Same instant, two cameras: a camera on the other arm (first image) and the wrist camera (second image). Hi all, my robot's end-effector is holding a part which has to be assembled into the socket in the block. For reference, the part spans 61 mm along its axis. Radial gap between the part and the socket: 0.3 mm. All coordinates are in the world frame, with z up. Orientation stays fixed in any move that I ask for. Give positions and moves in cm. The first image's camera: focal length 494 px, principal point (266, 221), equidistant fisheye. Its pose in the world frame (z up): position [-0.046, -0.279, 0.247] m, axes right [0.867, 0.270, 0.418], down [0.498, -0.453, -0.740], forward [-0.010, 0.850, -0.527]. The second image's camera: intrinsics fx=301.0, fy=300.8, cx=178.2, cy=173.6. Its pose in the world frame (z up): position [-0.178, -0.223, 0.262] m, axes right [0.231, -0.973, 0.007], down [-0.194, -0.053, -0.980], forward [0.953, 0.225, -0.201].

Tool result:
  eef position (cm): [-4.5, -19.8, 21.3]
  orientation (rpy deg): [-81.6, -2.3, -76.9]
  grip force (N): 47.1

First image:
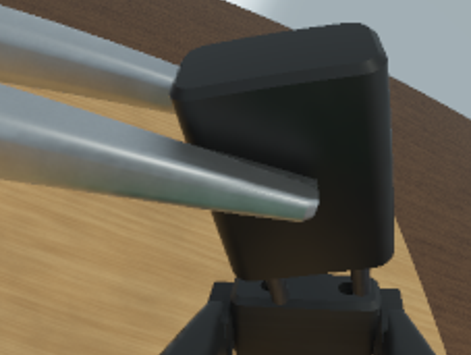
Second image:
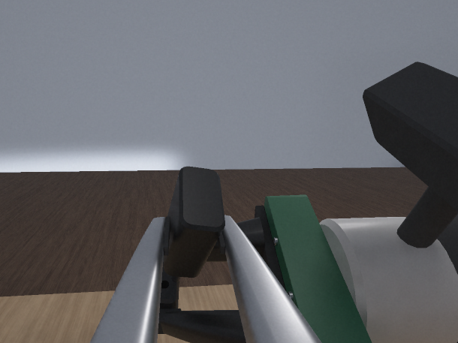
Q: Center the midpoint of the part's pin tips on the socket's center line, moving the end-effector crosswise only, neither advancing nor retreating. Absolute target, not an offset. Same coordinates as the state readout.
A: [-4.8, -19.3, 21.2]

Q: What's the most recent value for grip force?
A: 47.1 N
